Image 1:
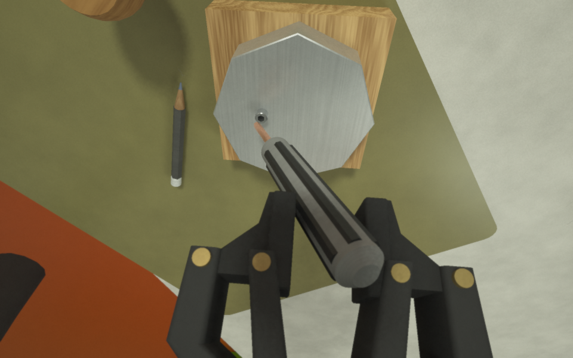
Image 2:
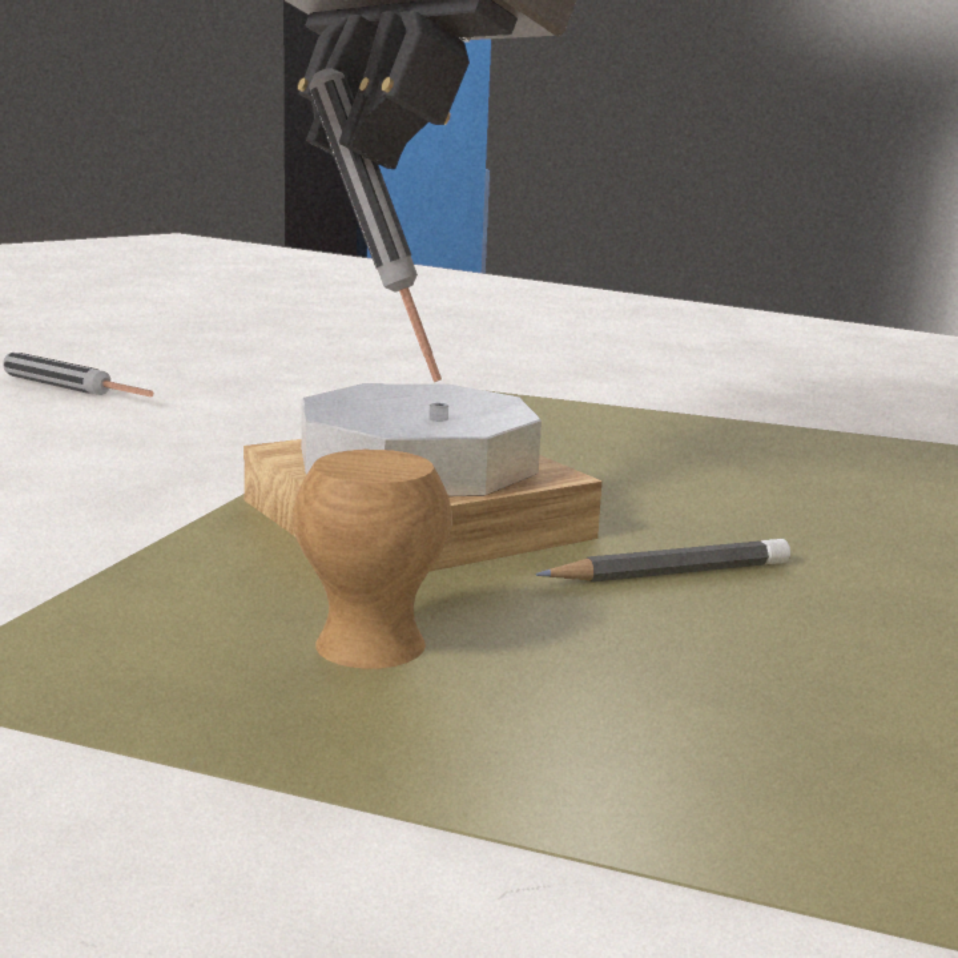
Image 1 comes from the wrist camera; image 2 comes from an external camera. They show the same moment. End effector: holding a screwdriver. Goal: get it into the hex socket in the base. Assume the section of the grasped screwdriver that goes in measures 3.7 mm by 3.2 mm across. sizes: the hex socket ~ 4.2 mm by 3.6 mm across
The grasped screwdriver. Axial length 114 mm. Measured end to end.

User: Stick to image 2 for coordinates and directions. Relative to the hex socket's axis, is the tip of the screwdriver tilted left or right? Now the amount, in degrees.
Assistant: right, 22°
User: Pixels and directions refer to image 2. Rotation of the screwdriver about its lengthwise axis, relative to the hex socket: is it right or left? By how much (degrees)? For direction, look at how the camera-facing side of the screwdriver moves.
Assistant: Can't tell exactly from this view: somewhere between 26° left and 10° right. A closer look or another angle would help.
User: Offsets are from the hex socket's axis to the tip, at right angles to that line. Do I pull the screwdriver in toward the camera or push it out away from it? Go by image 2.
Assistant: Push it out away from the camera, 1.8 mm.
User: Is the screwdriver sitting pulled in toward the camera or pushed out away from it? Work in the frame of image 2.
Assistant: Pulled in toward the camera, 1.8 mm.
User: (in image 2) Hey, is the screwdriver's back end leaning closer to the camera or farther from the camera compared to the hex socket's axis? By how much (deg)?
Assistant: farther, 11°
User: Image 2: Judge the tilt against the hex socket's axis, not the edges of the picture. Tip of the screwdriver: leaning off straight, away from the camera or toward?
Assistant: Toward
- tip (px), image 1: x=256, y=124
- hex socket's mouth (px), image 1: x=261, y=118
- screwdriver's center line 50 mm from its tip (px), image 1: x=283, y=162
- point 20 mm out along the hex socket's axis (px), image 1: x=256, y=138
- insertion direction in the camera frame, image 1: [0.08, -0.66, 0.75]
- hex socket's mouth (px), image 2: x=439, y=404
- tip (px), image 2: x=438, y=381
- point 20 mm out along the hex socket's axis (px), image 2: x=440, y=350
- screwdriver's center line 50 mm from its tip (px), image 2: x=388, y=248
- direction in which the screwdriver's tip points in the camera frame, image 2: [0.35, 0.93, 0.11]
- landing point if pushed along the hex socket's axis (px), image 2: x=437, y=405
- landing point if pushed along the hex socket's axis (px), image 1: x=258, y=116
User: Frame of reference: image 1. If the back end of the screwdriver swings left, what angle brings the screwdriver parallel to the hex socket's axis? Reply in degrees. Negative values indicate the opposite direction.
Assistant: 17
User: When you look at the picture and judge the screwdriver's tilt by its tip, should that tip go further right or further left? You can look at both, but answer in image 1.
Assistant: The tip should go further right.
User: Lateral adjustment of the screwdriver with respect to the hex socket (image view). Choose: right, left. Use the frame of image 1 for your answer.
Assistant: Right
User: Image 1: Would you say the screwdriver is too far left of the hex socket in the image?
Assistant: Yes
